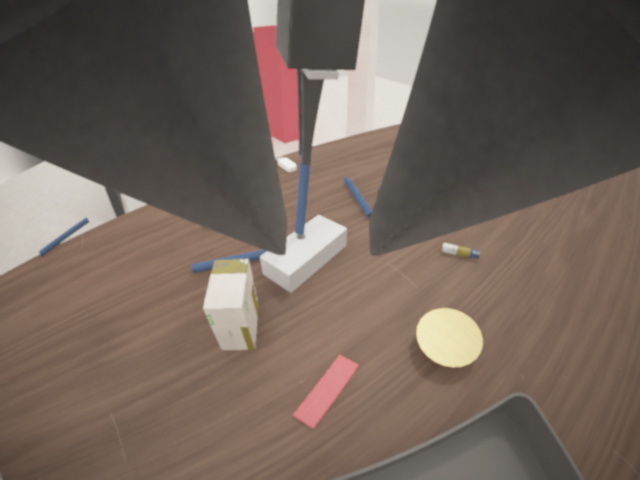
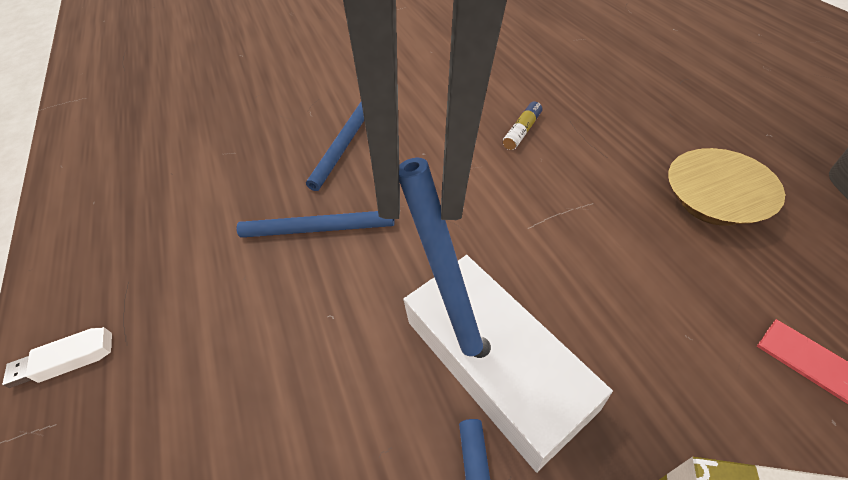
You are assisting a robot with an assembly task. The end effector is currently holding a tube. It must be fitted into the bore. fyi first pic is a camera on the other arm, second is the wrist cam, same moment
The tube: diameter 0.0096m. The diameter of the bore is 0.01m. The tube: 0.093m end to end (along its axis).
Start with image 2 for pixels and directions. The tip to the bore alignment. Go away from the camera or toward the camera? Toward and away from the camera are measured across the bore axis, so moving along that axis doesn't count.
Away
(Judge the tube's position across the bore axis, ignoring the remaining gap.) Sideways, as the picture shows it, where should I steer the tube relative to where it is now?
Further right
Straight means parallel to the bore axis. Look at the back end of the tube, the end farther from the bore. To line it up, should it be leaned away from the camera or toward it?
Toward it
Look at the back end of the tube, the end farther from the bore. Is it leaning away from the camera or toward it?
Away
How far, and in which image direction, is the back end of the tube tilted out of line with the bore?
10° to the left
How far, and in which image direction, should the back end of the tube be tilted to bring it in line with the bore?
10° to the right
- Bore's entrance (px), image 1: (301, 236)
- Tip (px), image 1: (299, 232)
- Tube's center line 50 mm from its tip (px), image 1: (303, 186)
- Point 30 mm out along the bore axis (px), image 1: (300, 212)
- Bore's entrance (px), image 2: (479, 346)
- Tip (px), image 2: (471, 346)
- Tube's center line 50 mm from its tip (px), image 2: (445, 266)
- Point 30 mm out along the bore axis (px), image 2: (479, 311)
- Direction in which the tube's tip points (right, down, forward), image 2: [0.25, 0.72, 0.65]
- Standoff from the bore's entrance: 3 mm
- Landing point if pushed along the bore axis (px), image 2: (471, 349)
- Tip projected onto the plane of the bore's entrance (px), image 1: (299, 234)
